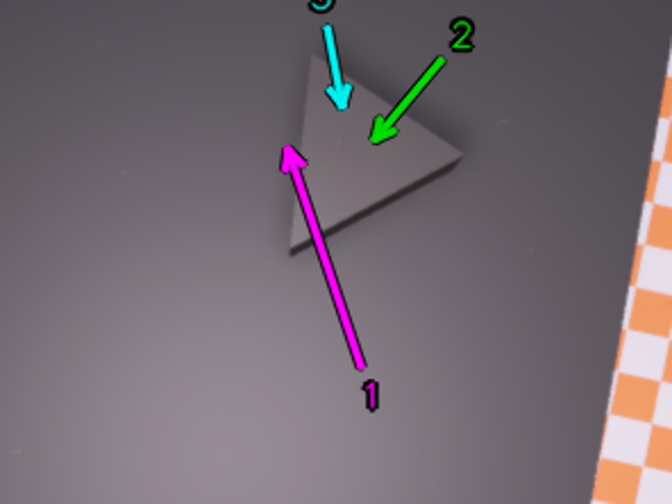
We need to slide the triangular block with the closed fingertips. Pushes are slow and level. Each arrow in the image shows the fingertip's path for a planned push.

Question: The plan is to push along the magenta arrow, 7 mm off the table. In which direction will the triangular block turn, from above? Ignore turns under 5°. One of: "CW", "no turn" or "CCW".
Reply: CW
